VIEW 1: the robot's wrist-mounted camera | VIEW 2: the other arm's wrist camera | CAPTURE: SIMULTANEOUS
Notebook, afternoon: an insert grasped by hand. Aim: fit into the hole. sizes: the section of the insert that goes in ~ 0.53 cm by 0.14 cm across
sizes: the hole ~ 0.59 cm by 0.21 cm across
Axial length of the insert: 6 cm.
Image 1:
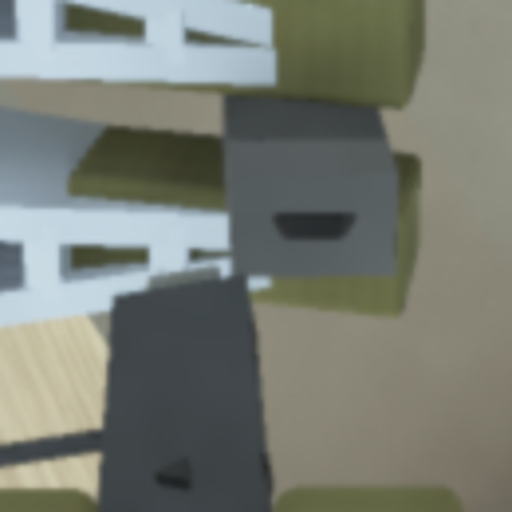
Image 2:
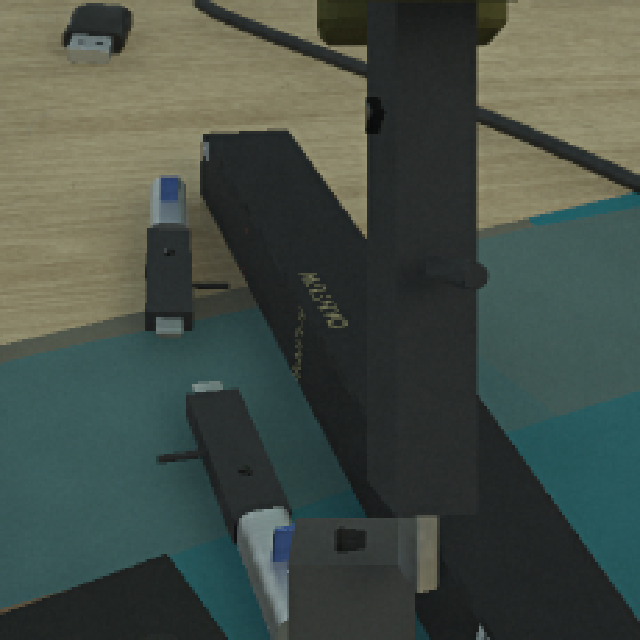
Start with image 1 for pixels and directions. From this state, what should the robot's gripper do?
Twist the insert 10° clockwise, as seen from its rear end. Move the insert 9.5 mm to the right and 3.2 mm toward the viewer. Then guide it straight in.
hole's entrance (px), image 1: [314, 226]
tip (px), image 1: [184, 279]
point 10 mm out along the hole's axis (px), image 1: [325, 295]
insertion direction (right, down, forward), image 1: [0.00, -0.25, 0.97]
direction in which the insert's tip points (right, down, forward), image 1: [0.00, -0.25, 0.97]
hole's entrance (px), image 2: [351, 539]
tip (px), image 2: [418, 579]
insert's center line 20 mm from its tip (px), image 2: [418, 240]
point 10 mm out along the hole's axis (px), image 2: [351, 389]
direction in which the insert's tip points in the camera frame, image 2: [0.00, 1.00, 0.00]
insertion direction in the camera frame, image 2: [0.00, 1.00, 0.00]
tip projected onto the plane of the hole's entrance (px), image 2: [418, 581]
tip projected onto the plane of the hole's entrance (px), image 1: [184, 278]
